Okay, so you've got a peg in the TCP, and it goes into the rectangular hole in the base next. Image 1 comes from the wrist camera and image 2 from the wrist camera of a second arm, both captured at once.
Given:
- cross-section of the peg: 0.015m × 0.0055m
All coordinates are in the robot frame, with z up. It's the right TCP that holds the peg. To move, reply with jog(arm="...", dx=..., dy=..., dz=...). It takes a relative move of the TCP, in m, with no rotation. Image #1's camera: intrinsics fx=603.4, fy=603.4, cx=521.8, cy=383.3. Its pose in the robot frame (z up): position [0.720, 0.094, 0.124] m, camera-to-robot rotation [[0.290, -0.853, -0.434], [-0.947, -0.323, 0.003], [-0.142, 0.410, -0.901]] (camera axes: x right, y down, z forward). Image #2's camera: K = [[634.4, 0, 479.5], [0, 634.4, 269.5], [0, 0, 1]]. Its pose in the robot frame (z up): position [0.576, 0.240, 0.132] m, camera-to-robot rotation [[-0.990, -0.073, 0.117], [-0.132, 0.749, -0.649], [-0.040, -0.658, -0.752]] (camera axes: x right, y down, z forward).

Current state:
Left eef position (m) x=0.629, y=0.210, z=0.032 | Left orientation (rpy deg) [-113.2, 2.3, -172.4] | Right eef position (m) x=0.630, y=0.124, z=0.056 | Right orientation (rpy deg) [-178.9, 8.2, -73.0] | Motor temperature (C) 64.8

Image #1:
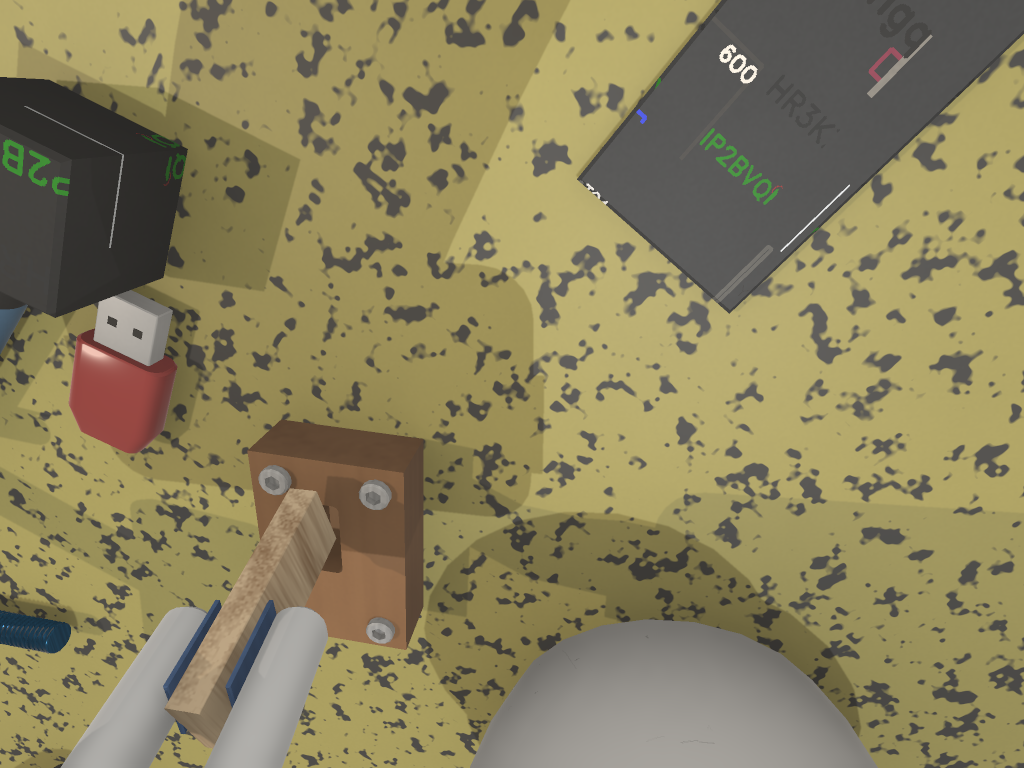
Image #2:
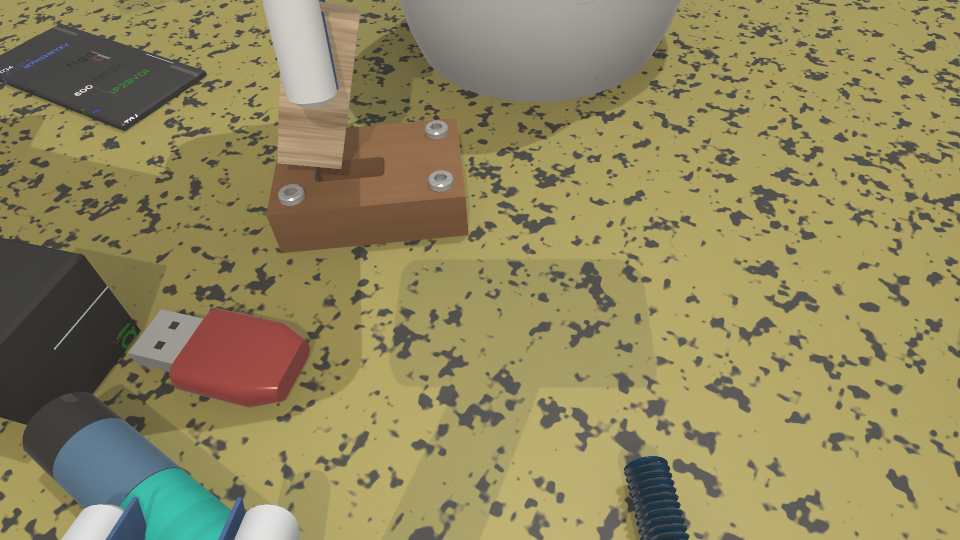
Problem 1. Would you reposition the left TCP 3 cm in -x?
jog(arm="left", dx=-0.030, dy=0.000, dz=0.000)
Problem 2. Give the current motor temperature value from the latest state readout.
64.8 C
